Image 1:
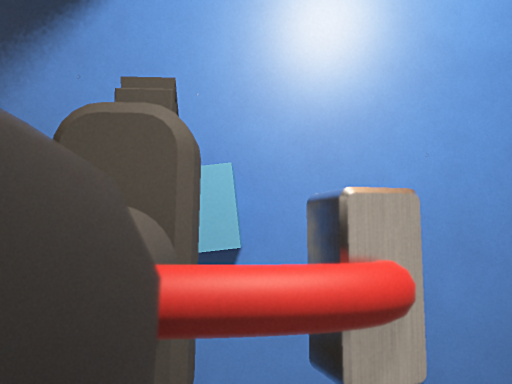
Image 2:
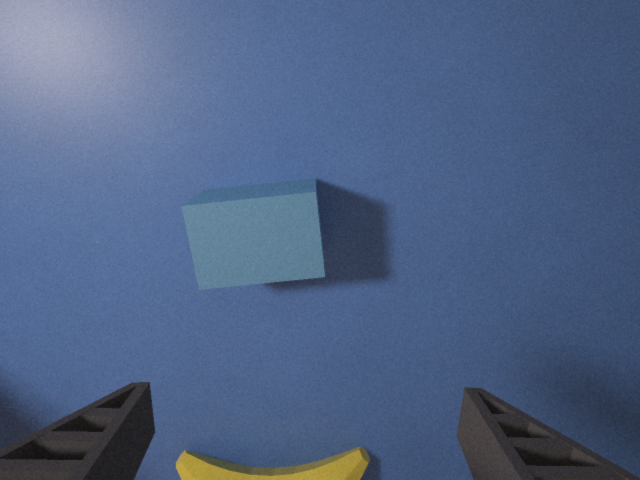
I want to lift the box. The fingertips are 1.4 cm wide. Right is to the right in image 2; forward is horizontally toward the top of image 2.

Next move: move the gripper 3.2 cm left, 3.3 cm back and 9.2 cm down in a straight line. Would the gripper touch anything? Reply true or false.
false
